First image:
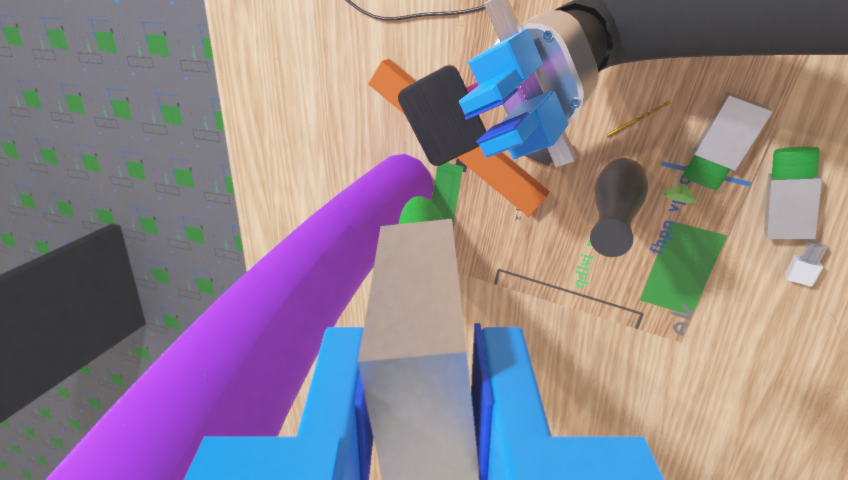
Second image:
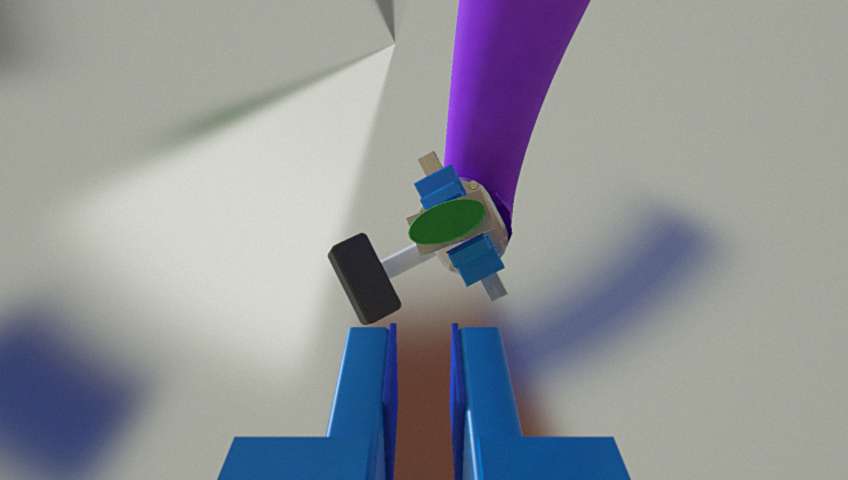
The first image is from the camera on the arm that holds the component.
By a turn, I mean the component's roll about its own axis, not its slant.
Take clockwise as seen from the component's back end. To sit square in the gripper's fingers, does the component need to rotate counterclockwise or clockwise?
clockwise

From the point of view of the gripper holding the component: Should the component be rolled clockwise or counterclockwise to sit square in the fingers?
clockwise
